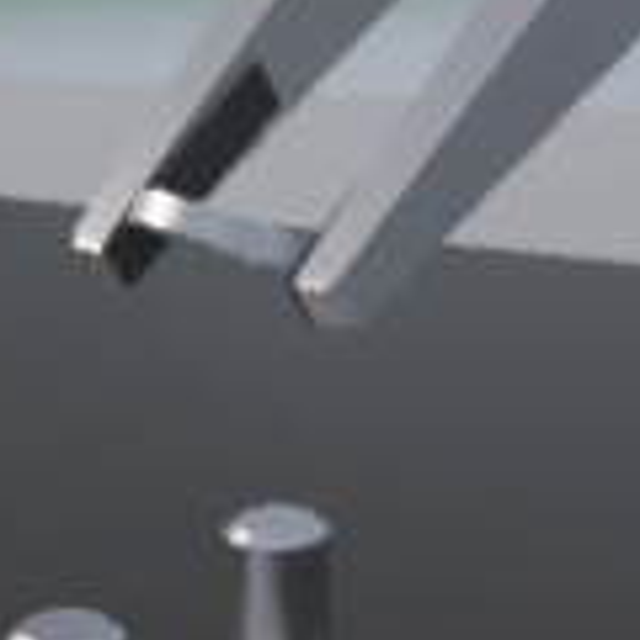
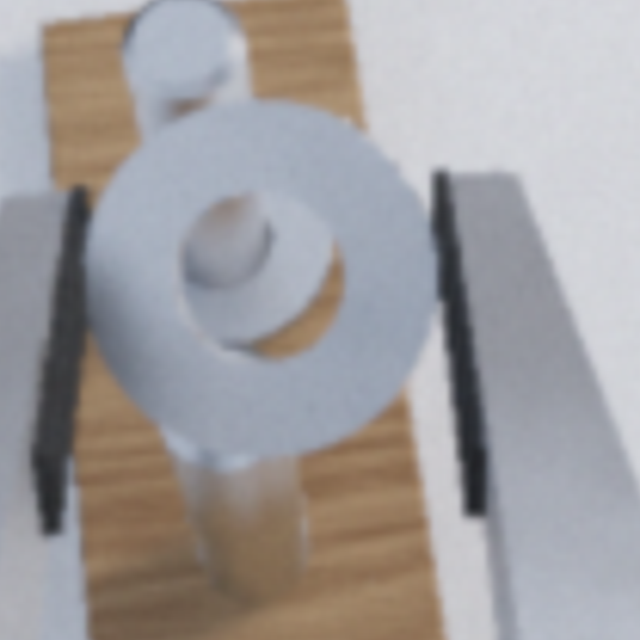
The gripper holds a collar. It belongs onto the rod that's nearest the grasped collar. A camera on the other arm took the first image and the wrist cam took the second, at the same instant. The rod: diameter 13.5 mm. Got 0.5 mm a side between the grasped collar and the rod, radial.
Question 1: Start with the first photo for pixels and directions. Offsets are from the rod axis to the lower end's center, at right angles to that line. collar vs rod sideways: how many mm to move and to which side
4 mm, right

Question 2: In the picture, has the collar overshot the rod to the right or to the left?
It has overshot to the left.

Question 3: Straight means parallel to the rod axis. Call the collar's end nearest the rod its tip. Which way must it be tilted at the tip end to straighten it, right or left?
right

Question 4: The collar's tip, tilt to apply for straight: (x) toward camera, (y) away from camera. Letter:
y

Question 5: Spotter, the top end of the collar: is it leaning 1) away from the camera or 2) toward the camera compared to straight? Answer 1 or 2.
1

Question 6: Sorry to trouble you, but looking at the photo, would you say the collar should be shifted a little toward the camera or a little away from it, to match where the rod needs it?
toward

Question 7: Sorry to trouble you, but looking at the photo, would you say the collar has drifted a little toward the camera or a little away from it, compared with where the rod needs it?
away
